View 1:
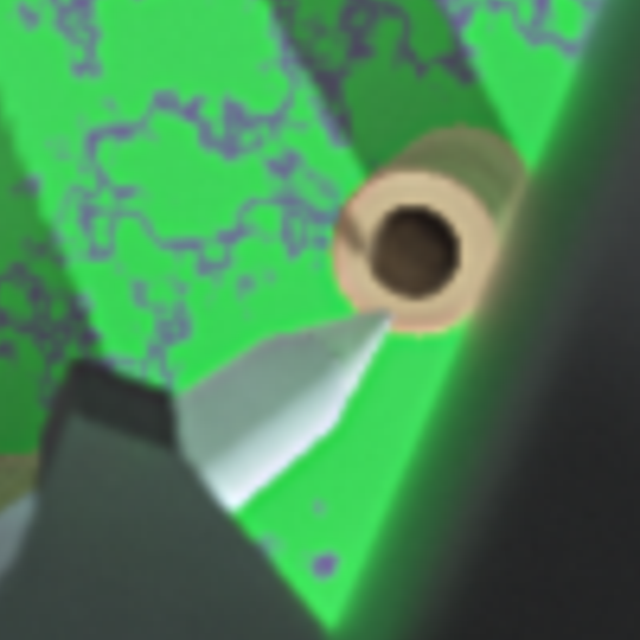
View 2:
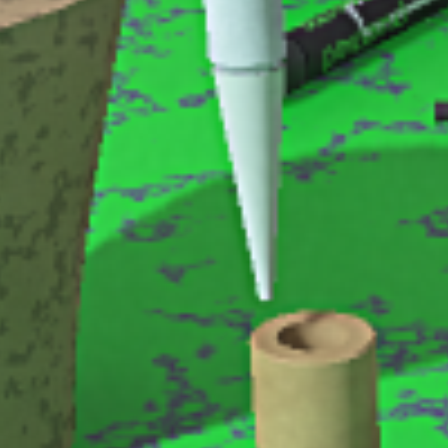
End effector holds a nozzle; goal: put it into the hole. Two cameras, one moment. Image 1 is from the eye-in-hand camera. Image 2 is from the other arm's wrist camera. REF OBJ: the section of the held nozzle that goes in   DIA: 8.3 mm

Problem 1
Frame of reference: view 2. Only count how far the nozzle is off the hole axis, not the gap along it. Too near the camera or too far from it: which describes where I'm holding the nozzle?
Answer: Too far from it.
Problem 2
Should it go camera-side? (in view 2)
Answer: Yes.
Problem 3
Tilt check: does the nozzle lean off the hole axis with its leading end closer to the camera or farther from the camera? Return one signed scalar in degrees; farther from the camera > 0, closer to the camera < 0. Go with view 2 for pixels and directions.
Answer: -5
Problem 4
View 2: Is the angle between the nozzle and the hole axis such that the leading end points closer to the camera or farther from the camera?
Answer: Closer
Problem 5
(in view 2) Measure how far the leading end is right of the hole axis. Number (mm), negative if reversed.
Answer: -5
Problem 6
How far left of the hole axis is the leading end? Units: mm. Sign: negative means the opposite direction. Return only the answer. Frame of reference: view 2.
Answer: 5
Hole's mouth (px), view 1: (413, 251)
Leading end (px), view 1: (383, 316)
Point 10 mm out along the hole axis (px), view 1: (394, 272)
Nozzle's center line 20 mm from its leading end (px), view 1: (318, 365)
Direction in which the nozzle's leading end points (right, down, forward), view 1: [0.36, -0.11, 0.93]
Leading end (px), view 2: (266, 297)
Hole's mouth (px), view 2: (313, 335)
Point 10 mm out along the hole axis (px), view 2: (309, 254)
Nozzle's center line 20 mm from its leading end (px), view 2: (253, 125)
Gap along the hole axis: 4 mm
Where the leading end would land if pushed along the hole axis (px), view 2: (268, 333)
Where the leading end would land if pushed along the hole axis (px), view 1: (392, 307)
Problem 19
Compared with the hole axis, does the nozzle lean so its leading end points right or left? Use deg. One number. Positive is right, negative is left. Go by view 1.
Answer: 5
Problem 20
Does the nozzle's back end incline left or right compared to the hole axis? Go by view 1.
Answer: Left
